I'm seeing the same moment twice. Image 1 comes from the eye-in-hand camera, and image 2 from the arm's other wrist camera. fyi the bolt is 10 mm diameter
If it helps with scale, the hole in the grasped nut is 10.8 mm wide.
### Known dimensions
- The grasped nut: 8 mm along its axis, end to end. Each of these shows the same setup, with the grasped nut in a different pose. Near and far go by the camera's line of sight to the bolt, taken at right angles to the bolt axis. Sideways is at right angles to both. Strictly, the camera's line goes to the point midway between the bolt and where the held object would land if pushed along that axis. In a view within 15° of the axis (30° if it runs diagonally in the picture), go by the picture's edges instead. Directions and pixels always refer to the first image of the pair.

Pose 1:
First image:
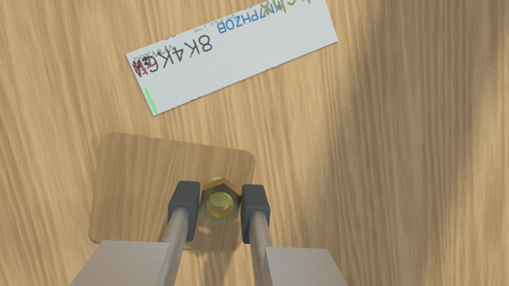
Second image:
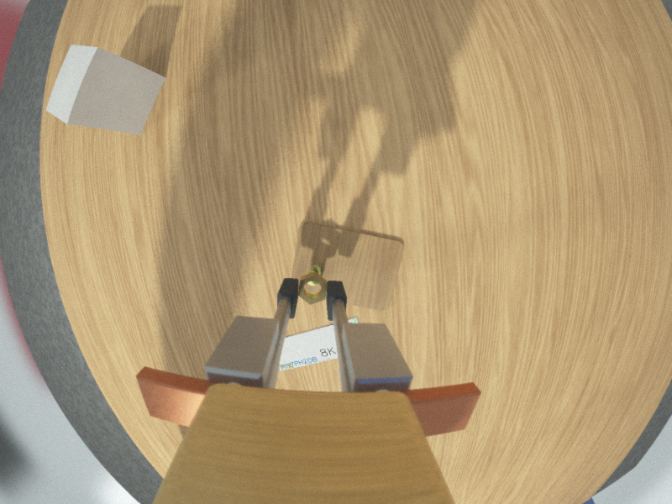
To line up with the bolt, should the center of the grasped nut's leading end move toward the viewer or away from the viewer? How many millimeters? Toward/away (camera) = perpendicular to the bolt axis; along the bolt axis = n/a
Away, 2.3 mm
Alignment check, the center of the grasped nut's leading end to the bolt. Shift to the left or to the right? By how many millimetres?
Right, 0.7 mm
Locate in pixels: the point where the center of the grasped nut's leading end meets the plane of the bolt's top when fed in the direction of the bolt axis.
(217, 192)

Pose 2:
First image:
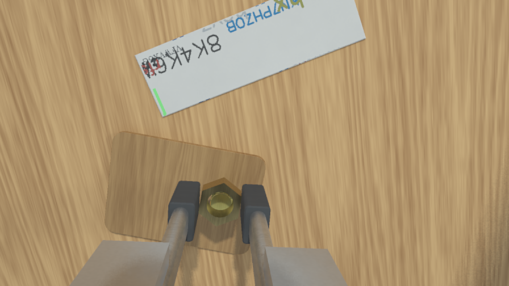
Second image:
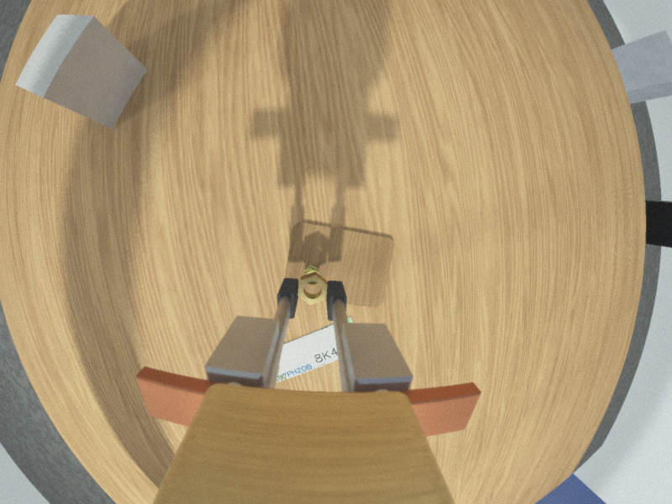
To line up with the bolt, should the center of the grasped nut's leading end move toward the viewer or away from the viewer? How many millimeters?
Away, 4.1 mm
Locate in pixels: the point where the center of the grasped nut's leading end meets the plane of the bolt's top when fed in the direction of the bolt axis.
(221, 194)

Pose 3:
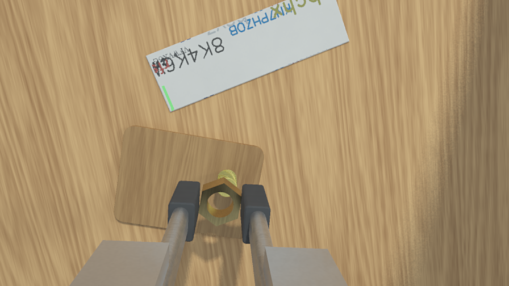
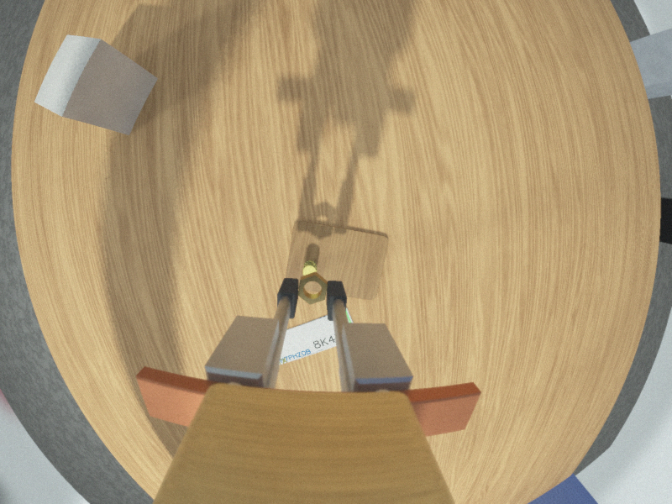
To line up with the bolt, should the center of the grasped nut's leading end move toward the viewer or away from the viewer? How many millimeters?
Away, 2.5 mm
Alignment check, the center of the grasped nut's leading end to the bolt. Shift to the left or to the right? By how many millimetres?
Right, 2.7 mm
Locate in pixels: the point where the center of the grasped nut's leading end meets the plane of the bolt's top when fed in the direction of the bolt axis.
(221, 182)

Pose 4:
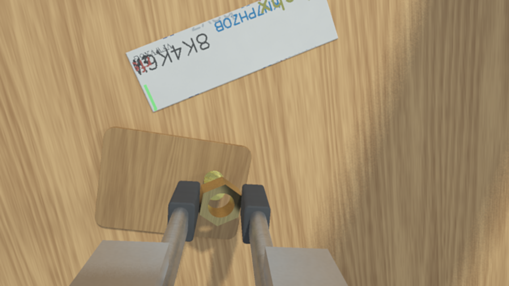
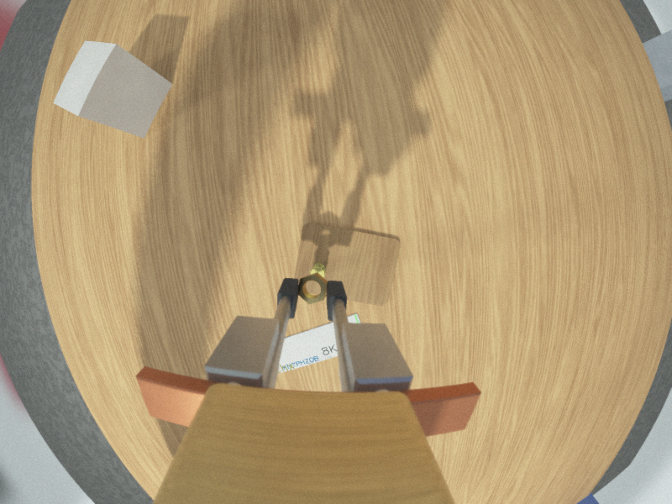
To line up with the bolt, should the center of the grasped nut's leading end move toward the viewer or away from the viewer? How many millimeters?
Away, 4.0 mm
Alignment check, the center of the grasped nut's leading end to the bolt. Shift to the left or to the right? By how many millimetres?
Left, 0.9 mm
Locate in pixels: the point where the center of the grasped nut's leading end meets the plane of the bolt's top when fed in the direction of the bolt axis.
(216, 182)

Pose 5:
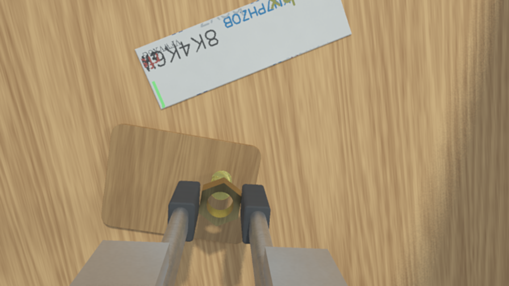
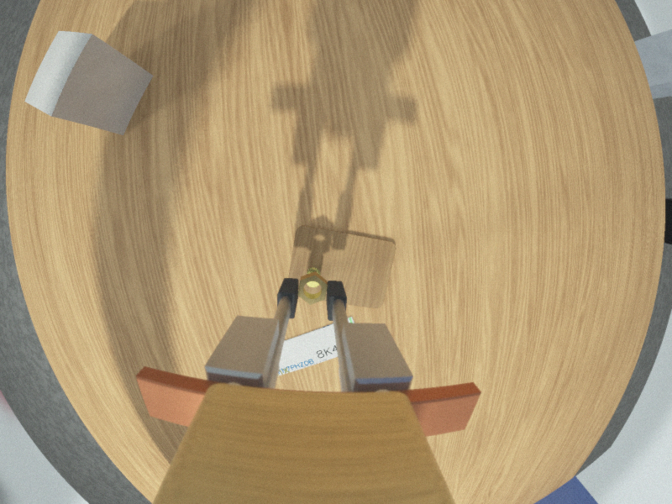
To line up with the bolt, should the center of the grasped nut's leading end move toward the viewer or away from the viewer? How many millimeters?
0.0 mm
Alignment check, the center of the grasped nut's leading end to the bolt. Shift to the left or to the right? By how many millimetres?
0.0 mm
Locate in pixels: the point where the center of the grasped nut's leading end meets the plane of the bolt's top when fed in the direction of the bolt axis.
(221, 189)
